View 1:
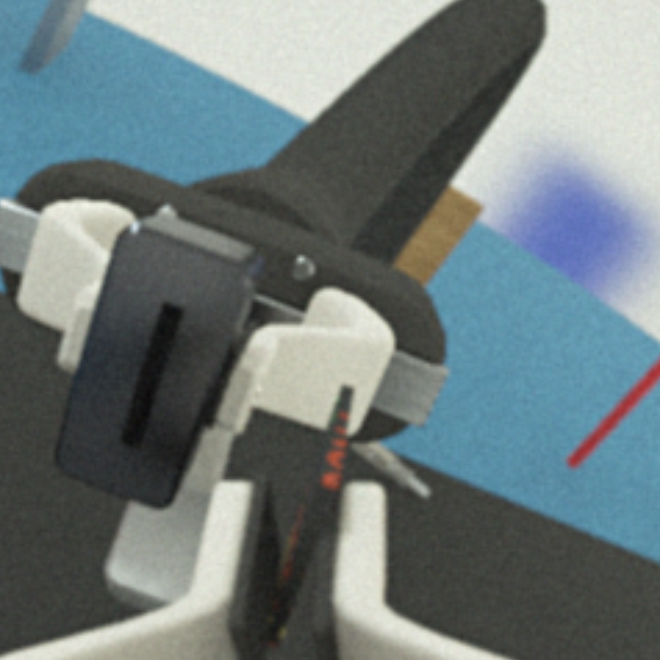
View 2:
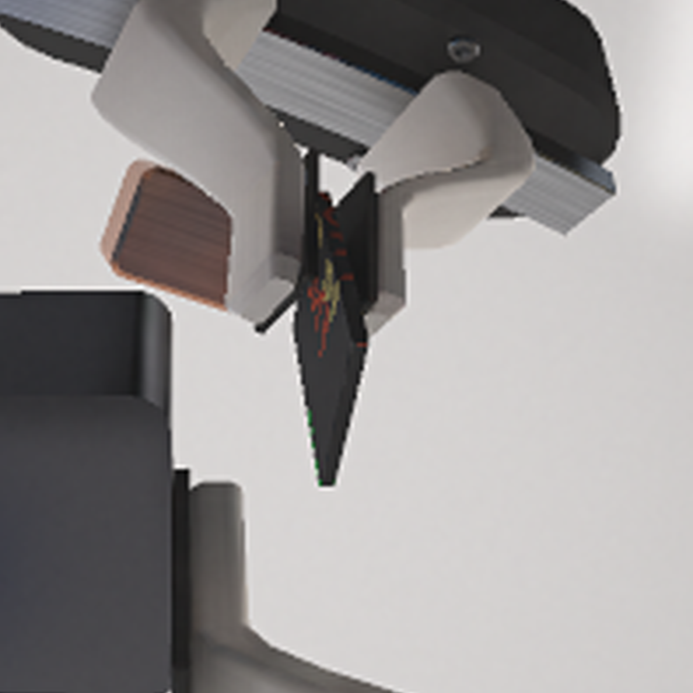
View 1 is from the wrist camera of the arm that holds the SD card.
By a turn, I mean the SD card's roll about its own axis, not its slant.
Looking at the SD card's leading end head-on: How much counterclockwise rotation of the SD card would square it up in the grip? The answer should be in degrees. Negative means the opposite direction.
-20
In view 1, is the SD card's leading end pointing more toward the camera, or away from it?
away
